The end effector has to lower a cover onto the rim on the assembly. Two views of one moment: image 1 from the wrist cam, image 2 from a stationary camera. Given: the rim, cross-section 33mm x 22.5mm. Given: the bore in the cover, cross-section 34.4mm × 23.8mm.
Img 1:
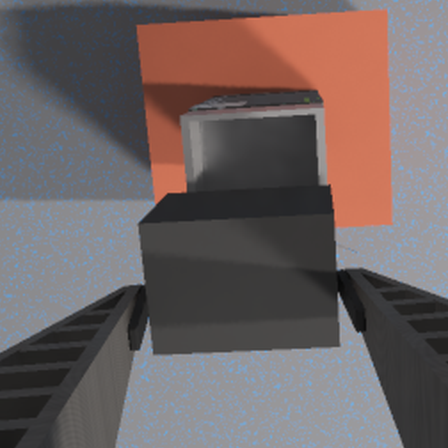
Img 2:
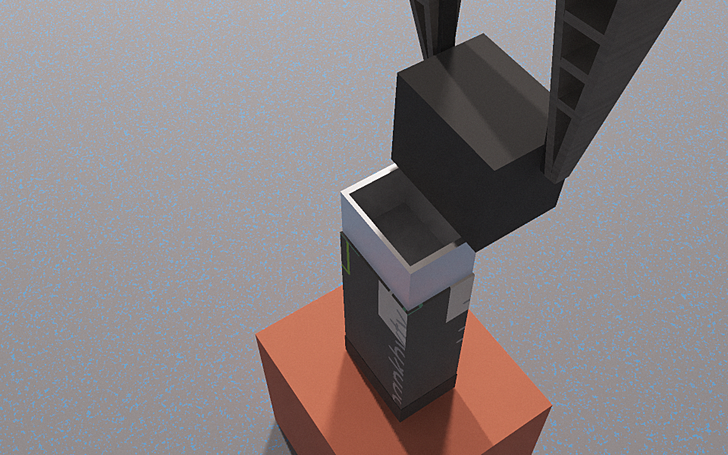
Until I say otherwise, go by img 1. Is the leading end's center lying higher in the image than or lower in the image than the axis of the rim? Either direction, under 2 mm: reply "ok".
lower
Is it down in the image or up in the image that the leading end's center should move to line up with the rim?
up
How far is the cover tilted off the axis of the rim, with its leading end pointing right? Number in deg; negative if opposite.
1.1
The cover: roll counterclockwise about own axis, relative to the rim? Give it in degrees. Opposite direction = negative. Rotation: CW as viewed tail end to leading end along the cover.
0.0
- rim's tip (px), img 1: (255, 161)
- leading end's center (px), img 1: (252, 245)
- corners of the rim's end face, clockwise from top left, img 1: (179, 116), (324, 107), (328, 204), (189, 212)
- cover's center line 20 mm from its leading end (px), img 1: (246, 268)
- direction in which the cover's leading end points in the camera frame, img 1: [0.03, -0.29, 0.96]
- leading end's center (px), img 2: (471, 183)
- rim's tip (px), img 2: (408, 212)
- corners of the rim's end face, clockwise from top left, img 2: (340, 191), (406, 157), (479, 234), (410, 274)
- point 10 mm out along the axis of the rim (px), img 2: (409, 189)
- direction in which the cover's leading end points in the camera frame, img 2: [-0.02, 0.60, 0.80]
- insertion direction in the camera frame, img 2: [0.01, 0.60, 0.80]
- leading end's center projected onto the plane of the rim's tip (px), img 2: (471, 185)
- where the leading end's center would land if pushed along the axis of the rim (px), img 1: (253, 245)
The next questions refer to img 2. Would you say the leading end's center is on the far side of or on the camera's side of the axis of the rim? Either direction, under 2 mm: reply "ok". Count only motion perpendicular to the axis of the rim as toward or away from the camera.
far side
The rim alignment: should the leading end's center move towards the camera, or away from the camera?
towards
